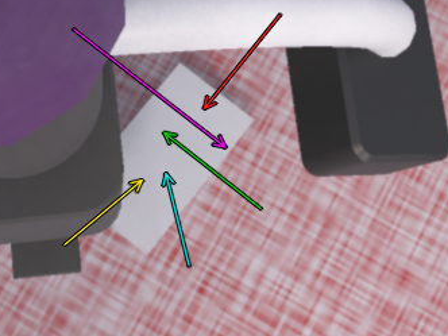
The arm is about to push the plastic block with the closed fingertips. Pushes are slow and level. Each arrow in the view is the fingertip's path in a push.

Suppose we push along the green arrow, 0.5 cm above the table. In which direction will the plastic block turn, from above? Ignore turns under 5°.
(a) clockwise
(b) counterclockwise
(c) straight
b
